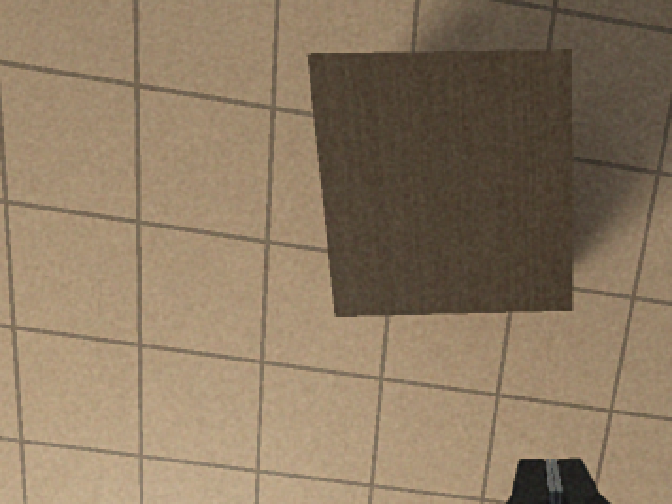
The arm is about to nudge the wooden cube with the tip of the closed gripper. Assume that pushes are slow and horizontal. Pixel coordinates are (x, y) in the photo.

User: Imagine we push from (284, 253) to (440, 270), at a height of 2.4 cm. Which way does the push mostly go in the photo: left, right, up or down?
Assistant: right

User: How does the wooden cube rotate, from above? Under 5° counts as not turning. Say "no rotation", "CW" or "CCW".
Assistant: CCW
